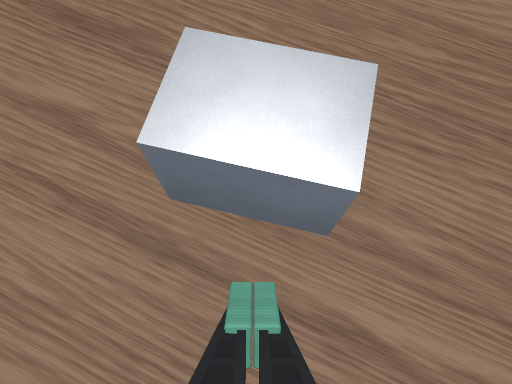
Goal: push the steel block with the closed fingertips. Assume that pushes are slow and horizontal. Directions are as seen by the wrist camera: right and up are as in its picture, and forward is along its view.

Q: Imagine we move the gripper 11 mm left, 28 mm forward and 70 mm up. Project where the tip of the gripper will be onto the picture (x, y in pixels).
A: [224, 98]

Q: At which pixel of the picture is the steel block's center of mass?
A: [261, 139]

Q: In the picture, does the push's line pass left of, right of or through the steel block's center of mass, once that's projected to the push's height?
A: Left of it

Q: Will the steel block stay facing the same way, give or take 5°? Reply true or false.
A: false

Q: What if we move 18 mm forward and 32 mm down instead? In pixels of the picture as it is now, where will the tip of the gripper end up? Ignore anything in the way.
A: [253, 372]

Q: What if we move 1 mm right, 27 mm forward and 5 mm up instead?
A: [255, 266]

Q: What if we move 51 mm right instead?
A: [417, 298]

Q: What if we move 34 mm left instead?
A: [144, 298]

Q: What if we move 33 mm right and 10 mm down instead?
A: [358, 331]
